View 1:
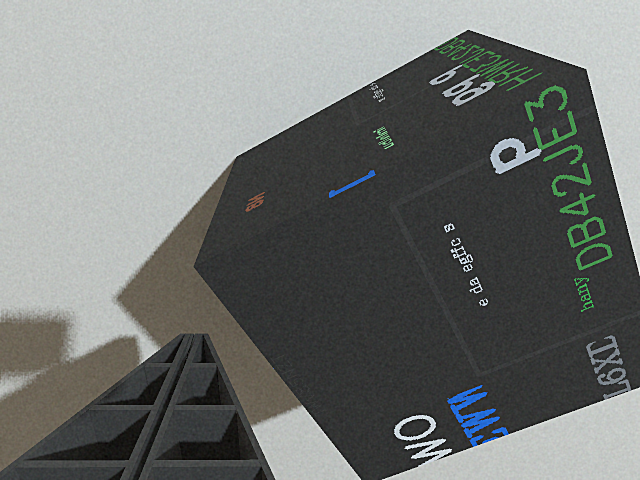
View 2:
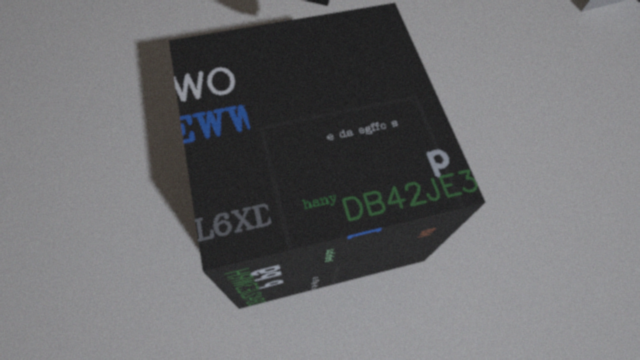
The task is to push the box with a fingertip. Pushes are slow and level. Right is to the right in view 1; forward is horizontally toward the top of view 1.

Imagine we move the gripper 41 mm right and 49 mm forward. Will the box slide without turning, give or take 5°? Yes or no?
No
